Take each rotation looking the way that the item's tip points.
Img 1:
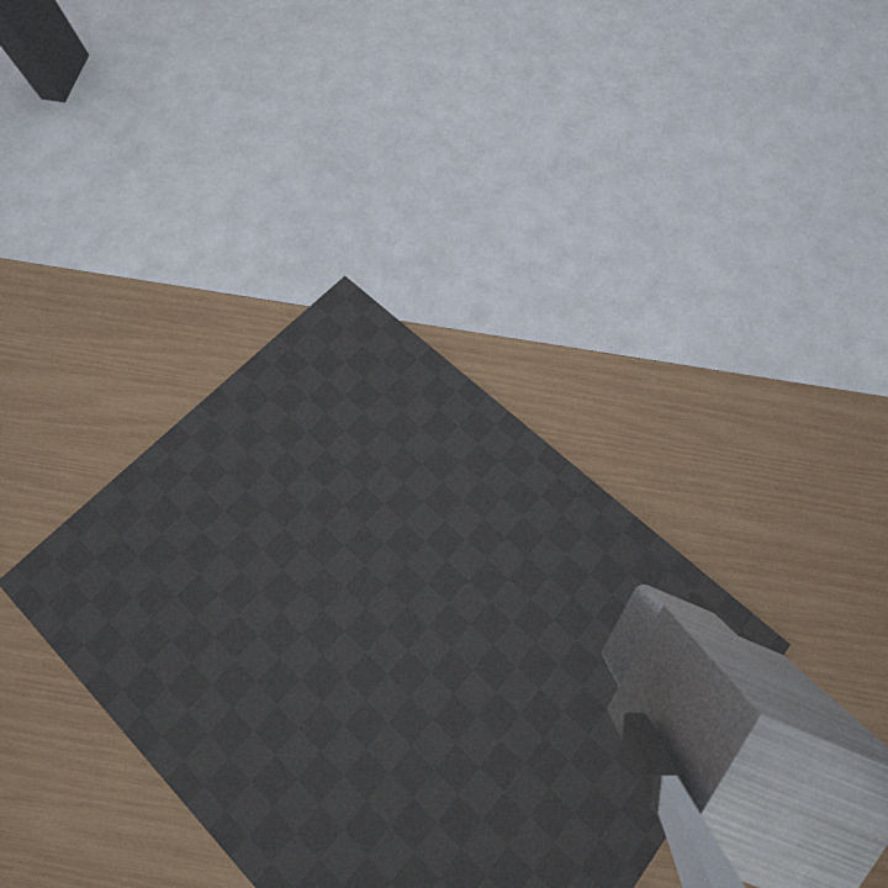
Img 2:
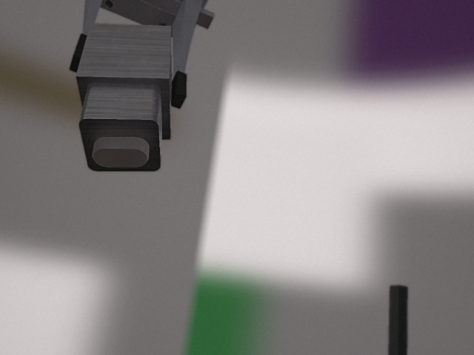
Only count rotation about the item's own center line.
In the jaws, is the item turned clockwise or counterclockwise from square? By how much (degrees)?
Clockwise, 22°
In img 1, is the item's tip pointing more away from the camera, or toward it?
Away
